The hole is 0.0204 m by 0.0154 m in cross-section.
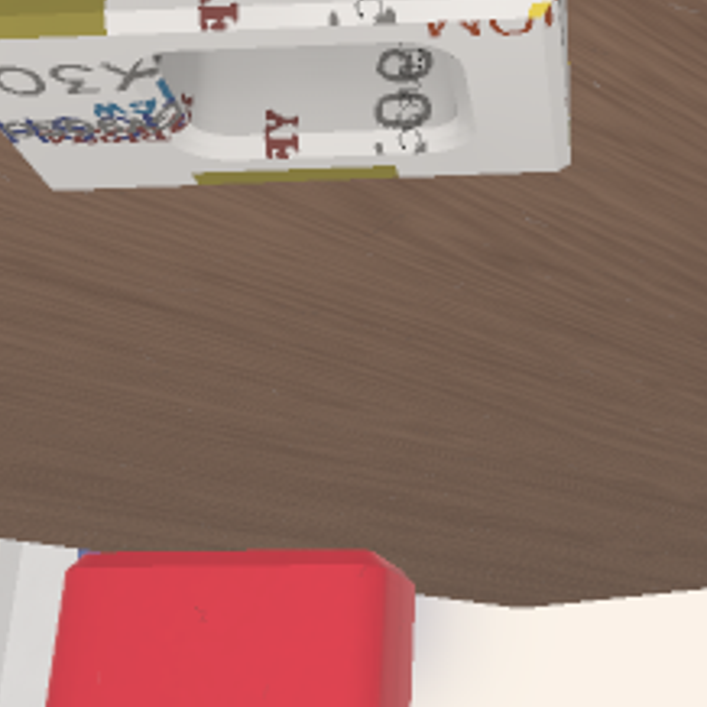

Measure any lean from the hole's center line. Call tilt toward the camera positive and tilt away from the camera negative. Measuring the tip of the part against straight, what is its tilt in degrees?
+3°
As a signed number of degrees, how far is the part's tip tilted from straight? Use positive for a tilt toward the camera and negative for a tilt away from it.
+3°
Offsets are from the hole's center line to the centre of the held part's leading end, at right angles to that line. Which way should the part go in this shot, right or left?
It should go right.
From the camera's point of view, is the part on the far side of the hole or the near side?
The far side
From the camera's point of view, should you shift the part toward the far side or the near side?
The near side
